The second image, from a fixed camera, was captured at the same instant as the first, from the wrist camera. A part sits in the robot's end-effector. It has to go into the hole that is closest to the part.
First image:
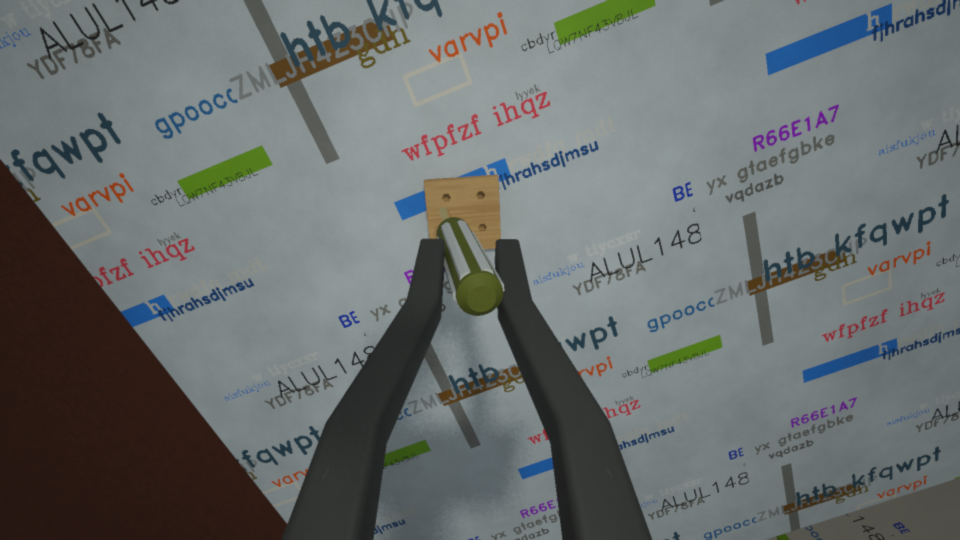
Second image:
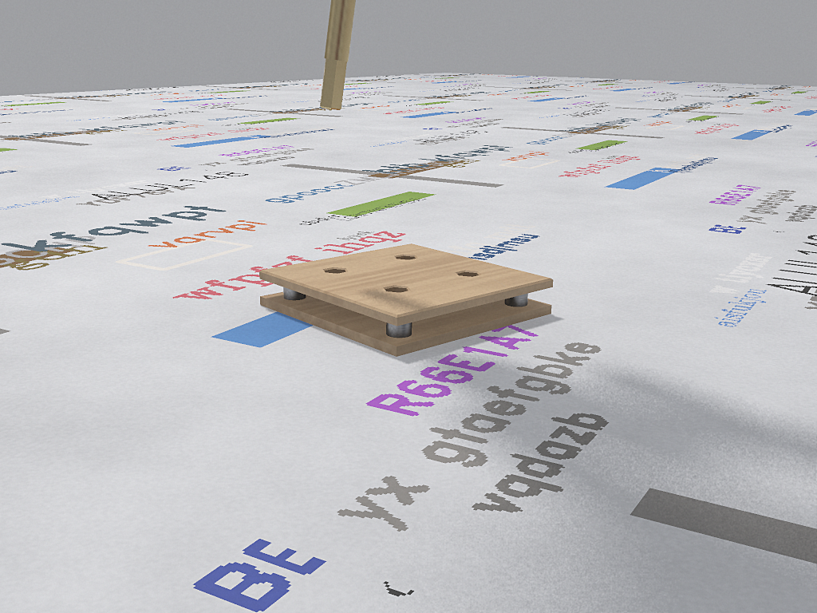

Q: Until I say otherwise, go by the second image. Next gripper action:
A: Tilt the part's back end 7° left and 2° toward the camera, pivoting on its tip. Roll it 4° counterclockwise, as seen from its back end. Move the part 0.9 mm right and 0.8 mm away from the camera. Then push it straight in.
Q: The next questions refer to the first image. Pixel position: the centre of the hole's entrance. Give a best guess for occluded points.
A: (446,197)
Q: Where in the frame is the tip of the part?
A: (443,210)
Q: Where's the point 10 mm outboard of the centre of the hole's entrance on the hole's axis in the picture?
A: (446,201)
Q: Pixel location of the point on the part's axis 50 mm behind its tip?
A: (456,241)
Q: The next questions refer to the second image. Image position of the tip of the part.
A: (330,108)
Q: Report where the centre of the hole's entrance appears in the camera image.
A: (335,270)
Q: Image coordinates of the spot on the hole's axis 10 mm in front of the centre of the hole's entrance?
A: (335,225)
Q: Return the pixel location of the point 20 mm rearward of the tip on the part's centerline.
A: (342,10)
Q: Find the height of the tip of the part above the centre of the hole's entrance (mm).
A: 35.1 mm
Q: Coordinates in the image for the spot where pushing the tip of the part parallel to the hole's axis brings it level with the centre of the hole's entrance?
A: (331,271)
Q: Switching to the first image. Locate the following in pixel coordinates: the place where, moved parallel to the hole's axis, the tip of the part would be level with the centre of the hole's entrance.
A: (444,198)
